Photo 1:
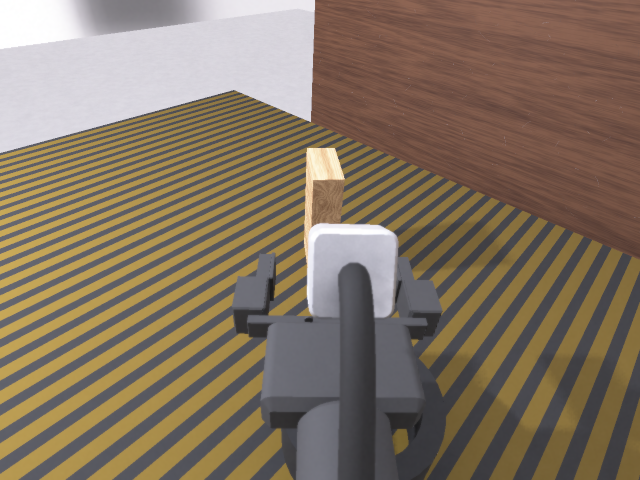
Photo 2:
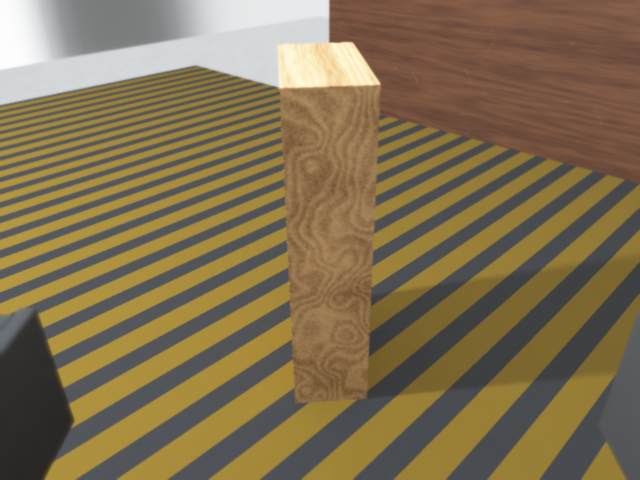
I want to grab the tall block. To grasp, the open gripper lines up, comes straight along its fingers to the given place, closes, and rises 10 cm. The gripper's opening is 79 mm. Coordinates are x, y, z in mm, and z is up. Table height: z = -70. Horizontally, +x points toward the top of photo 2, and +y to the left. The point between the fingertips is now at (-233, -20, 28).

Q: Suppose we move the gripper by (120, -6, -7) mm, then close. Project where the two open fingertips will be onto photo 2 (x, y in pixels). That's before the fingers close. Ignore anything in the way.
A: (227, 133) and (461, 132)

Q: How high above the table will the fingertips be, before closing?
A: 91 mm

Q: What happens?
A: It's held firmly, and lifts cleanly.
